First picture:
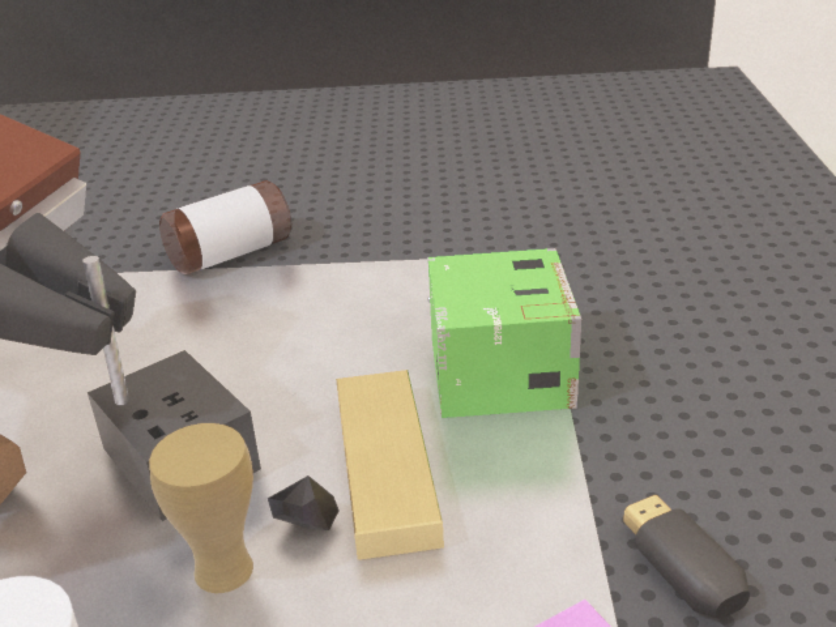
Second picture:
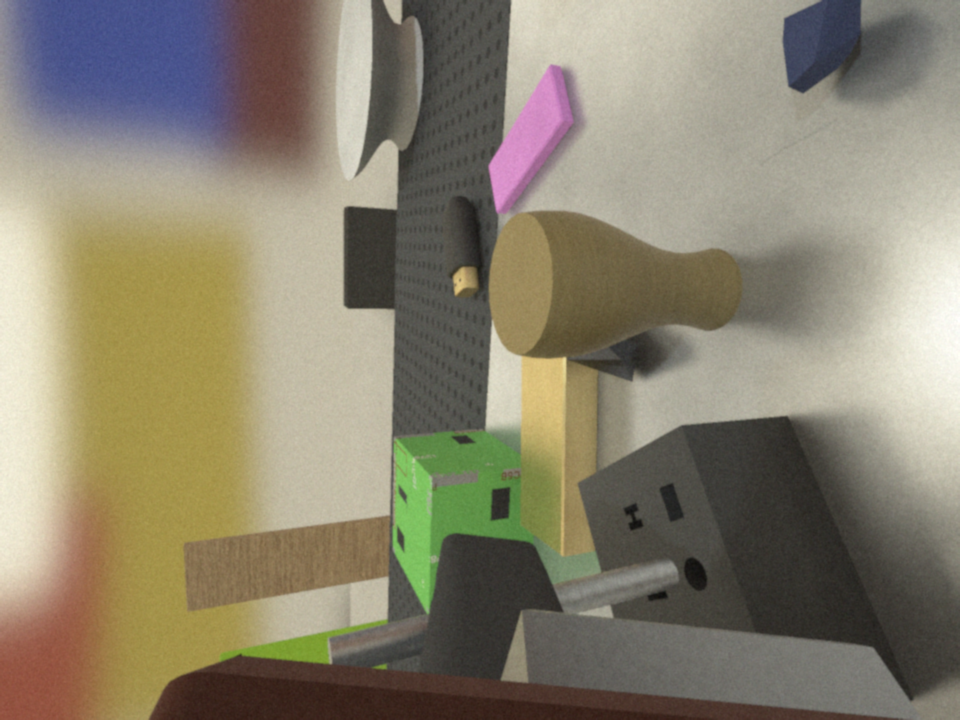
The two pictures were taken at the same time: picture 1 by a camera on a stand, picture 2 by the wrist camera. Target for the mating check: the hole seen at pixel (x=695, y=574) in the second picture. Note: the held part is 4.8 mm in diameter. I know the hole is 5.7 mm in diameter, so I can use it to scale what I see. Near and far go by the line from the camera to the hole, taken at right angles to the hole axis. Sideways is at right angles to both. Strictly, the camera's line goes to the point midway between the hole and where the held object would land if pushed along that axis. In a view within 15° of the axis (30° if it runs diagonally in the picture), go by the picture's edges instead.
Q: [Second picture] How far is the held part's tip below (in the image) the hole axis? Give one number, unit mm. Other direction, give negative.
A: -1.1

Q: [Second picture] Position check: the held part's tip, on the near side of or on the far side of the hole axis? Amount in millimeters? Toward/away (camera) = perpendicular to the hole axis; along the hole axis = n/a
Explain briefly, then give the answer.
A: The second picture: tip at [668, 572], hole at [695, 574]
The first picture: tip at [122, 401], hole at [140, 414]
Let g be the gap along the axis, d the offset away from the second picture's camera, and s the offset downward in the second picture
s ≈ -1.1 mm
In the second picture it looks 4.0 mm out along the axis: 0.77 g + 0.64 d = 4.0
In the first picture it looks -4.6 mm across the axis (right is positive): 0.96 d - 0.29 s = -4.6
Solving: g = 9.5 mm, d = -5.1 mm
=> Near side, 5.1 mm

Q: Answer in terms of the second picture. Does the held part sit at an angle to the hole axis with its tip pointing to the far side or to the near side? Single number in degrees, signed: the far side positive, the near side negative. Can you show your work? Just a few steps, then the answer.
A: If it were straight, the held part would be seen about 52° from end-on
It's seen about 55° from end-on
Its back end leans 55 - 52 = 3° to the far side, so its tip points to the near side
=> -3

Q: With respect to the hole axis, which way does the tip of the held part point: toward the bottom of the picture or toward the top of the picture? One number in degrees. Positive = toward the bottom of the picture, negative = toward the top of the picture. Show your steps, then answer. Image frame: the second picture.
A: Tip at [668, 572]
50 mm back along its center line: [366, 648]
If it were straight, that would be at [367, 637]
The difference has a component of 10.9 px toward the bottom of the picture
At about 8.28 px/mm, that's 10.9 / 8.28 = 1.3 mm
Its back end leans asin(1.3 / 50) = 1° that way, so its tip points toward the top of the picture
=> -1
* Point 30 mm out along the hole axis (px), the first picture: [122, 344]
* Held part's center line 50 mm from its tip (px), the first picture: [93, 272]
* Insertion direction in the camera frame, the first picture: [0.05, 0.84, 0.54]
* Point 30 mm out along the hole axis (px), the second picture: [548, 606]
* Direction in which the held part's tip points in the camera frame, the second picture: [0.93, -0.07, 0.35]
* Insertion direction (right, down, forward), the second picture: [0.92, -0.03, 0.38]
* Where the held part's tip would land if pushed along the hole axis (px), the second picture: [712, 563]
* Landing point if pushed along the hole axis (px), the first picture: [128, 422]

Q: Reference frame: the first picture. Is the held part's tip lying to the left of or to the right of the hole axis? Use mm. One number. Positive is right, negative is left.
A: -4.6

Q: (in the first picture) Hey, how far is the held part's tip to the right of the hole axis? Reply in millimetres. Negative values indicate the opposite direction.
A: -4.6
